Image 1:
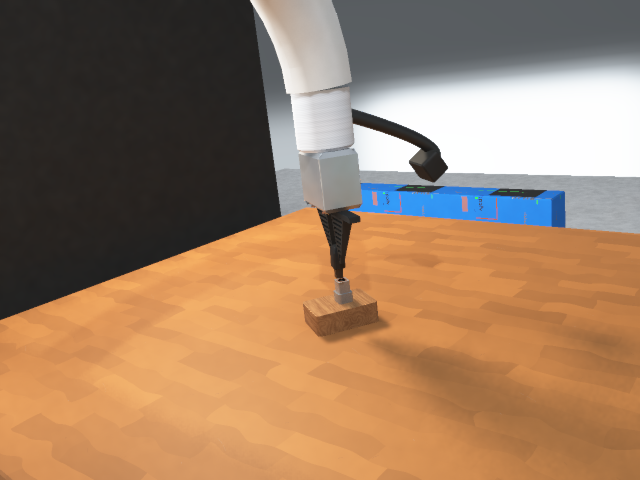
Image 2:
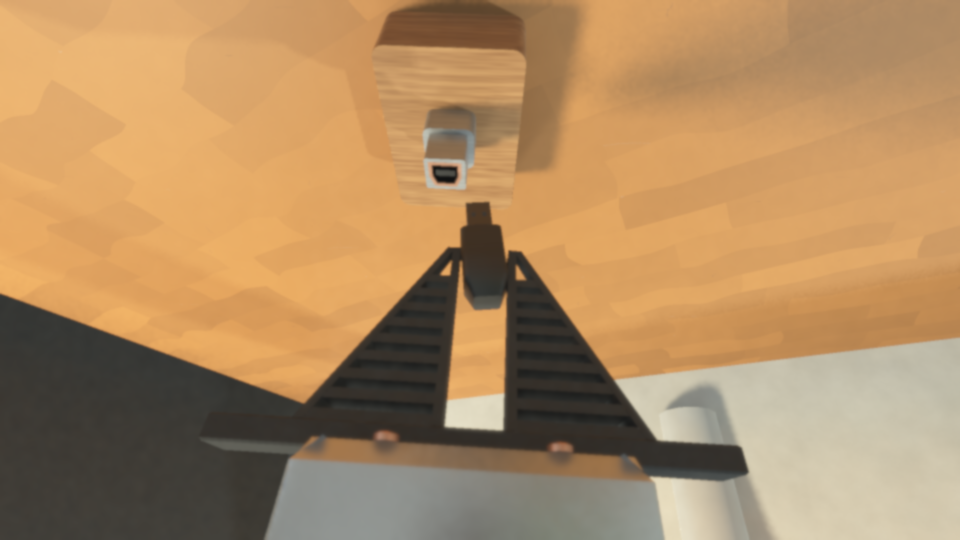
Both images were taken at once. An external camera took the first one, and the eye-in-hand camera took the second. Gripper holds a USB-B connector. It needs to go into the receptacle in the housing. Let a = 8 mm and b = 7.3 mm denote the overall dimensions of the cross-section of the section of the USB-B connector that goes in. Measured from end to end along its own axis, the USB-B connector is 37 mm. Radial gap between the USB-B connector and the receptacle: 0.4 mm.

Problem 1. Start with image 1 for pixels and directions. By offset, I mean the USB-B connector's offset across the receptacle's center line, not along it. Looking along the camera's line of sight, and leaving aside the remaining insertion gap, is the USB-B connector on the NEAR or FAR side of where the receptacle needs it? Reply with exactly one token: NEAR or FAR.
NEAR
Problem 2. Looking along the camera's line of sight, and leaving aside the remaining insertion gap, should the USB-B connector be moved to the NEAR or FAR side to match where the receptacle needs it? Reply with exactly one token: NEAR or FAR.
FAR
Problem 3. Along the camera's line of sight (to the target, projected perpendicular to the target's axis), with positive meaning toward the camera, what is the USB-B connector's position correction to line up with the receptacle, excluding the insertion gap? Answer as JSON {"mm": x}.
{"mm": -13}
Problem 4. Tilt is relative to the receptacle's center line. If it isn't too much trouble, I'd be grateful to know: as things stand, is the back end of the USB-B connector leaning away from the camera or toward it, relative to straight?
Toward
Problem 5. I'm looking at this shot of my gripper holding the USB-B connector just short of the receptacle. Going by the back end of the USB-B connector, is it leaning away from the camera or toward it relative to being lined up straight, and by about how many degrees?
Toward the camera, 7°
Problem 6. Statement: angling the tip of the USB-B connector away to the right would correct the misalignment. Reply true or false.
true
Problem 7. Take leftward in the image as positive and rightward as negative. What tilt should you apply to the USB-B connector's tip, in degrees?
-3°
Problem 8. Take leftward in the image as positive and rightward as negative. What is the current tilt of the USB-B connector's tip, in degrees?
3°
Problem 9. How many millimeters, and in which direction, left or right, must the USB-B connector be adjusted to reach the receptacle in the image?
3 mm, right
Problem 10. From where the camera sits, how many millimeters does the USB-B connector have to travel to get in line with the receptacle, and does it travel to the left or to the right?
3 mm, to the right
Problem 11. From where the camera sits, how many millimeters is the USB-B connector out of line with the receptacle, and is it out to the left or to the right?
3 mm, to the left
